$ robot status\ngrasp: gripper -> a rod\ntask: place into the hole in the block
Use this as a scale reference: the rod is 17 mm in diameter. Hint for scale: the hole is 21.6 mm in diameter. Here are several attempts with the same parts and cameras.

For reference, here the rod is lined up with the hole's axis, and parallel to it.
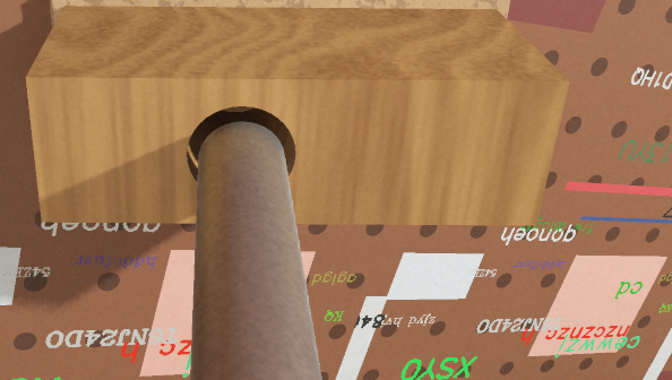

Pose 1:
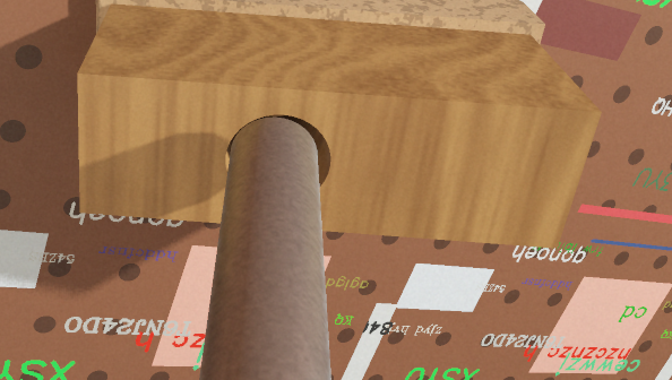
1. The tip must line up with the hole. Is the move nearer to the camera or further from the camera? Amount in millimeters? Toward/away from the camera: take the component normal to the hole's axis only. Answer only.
5 mm further
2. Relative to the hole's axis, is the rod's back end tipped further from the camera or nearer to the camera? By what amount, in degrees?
0°
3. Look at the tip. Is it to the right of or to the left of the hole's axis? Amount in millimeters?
1 mm left
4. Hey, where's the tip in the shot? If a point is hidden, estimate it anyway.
(273, 151)

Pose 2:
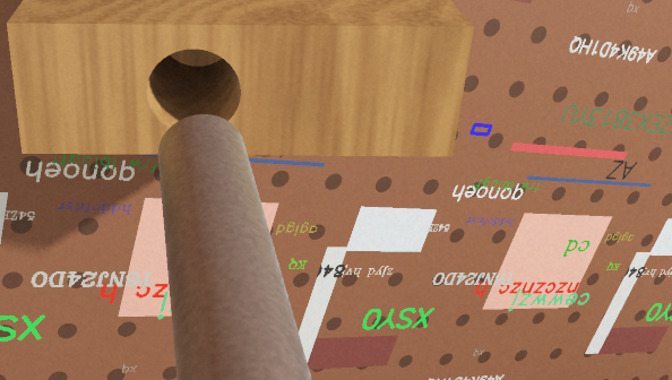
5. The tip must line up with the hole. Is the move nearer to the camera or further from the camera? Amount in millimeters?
1 mm further
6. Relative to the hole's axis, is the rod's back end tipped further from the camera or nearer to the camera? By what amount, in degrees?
1° further
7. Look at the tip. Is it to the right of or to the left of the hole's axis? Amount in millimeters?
2 mm right
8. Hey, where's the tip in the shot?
(200, 148)

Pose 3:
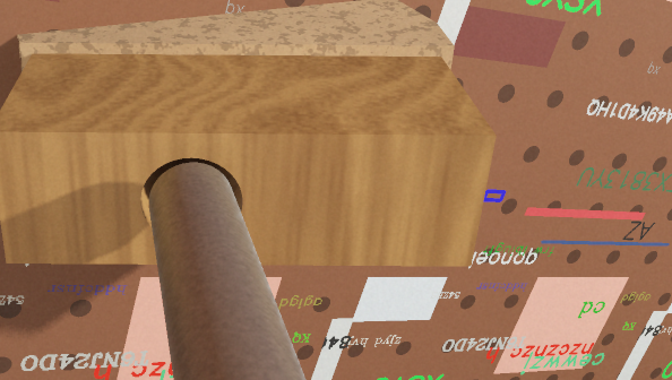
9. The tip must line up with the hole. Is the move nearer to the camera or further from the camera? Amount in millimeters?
5 mm further
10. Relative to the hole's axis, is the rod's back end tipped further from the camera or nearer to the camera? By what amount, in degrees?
7° nearer
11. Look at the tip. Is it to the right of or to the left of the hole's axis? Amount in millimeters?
0 mm
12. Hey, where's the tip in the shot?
(190, 198)

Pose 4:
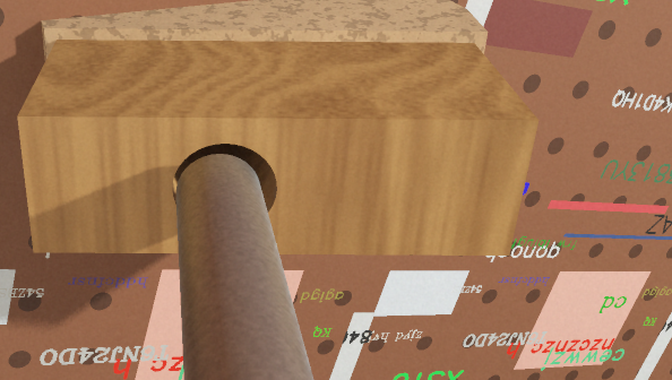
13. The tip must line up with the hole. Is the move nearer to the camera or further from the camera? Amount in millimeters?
2 mm further
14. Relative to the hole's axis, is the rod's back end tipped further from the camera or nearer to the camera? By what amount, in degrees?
5° nearer
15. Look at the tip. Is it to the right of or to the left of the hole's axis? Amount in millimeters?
1 mm left
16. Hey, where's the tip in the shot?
(217, 189)
